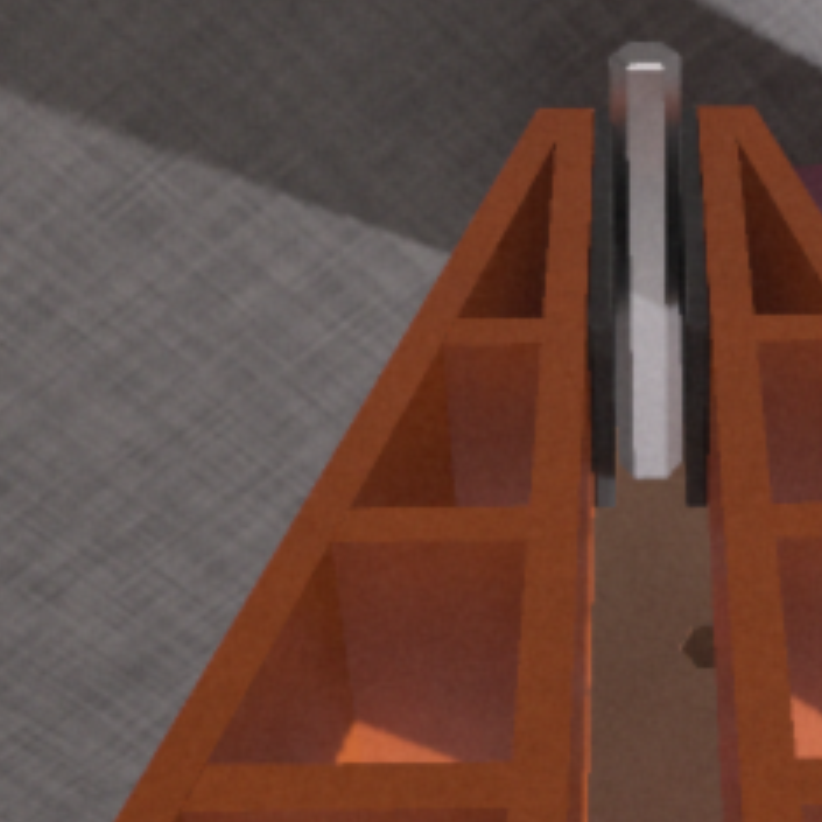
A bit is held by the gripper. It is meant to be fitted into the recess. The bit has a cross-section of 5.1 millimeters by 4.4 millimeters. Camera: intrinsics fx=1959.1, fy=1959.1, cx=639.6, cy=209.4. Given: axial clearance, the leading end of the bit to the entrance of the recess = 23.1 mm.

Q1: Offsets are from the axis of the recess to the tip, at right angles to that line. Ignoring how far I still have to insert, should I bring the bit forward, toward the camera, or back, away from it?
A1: I should bring it back.

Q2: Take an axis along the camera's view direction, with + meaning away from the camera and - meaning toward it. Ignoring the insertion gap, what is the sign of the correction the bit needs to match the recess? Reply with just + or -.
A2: +

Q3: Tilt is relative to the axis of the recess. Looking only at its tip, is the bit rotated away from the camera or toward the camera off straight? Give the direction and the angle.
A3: Toward the camera, 5°

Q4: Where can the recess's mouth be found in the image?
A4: (713, 645)

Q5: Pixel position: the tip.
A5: (650, 464)

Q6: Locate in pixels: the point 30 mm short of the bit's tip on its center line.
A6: (646, 125)

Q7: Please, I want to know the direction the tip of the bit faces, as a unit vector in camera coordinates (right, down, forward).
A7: [0.01, 0.88, 0.47]

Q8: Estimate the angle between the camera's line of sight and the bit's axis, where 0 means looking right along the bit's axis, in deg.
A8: 55°

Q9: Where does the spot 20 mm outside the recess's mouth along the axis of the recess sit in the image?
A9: (715, 470)

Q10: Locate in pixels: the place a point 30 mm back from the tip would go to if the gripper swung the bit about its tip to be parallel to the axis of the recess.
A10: (646, 142)

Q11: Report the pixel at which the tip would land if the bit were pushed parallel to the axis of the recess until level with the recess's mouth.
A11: (653, 669)

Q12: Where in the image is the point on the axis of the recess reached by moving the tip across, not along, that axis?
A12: (716, 441)

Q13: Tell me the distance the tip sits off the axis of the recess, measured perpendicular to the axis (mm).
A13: 6.0 mm
